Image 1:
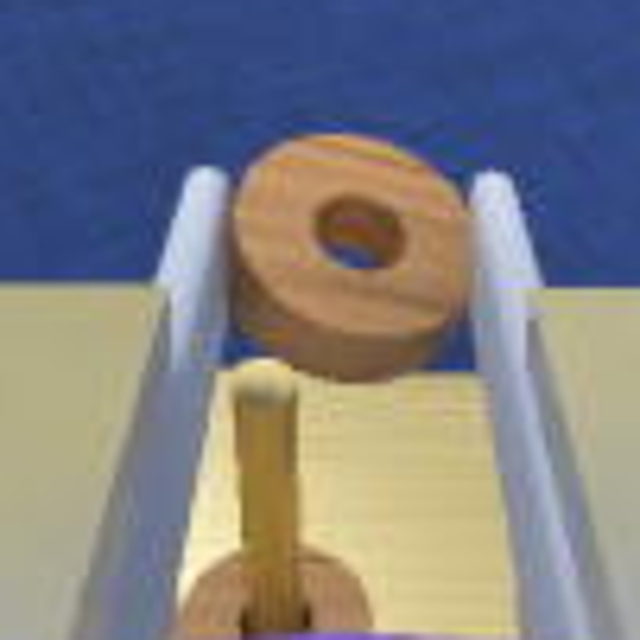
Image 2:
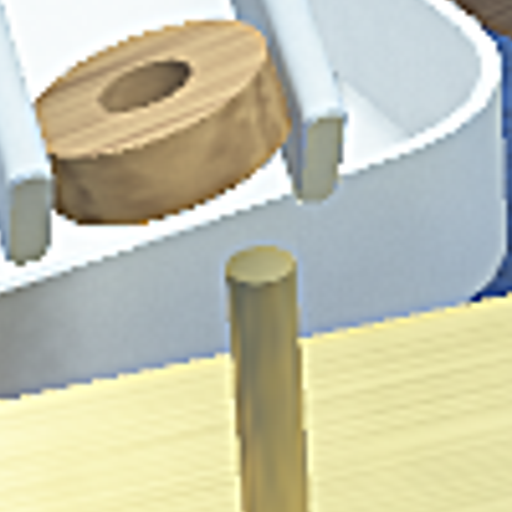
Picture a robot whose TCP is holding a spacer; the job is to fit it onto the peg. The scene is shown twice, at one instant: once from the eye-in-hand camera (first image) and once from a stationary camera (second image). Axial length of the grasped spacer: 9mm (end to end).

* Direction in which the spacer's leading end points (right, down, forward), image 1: [-0.30, 0.56, 0.77]
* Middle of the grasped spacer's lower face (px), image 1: [340, 283]
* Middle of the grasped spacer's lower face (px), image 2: [172, 159]
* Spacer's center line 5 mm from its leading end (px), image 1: [351, 253]
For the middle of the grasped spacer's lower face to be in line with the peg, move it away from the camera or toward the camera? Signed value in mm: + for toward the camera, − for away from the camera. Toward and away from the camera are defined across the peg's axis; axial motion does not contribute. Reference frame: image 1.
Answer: 0.2
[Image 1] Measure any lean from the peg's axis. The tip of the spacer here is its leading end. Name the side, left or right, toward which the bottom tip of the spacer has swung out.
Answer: left
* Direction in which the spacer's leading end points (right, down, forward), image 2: [0.27, 0.91, 0.33]
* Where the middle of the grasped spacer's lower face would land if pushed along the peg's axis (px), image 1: [340, 378]
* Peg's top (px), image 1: [263, 381]
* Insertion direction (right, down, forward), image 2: [0.00, 0.93, 0.36]
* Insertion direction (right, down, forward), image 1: [-0.06, 0.67, 0.74]
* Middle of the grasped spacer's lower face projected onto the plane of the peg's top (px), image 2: [181, 284]
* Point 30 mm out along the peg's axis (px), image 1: [252, 174]
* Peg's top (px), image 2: [260, 264]
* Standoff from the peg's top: 14.8 mm
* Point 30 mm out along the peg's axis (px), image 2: [244, 7]
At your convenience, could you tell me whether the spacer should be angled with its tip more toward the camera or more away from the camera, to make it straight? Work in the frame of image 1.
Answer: Toward
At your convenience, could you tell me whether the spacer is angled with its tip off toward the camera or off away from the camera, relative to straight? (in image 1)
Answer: Away
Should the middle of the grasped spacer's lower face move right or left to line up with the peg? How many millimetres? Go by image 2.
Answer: Right, 8.1 mm
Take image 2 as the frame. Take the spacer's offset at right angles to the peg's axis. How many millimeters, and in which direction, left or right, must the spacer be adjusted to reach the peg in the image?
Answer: 8.1 mm, right
